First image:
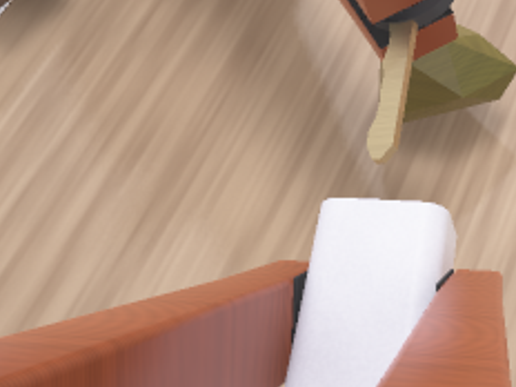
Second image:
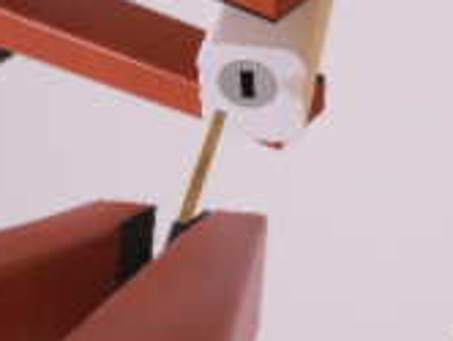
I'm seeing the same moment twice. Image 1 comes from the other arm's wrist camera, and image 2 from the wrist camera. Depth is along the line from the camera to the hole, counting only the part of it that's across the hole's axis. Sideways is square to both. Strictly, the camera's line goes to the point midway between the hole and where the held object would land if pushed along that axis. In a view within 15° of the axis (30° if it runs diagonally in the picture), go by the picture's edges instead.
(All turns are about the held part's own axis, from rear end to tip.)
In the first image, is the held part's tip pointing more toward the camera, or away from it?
toward

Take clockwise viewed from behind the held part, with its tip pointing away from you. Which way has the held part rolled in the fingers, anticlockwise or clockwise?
clockwise

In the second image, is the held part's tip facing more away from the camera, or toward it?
away
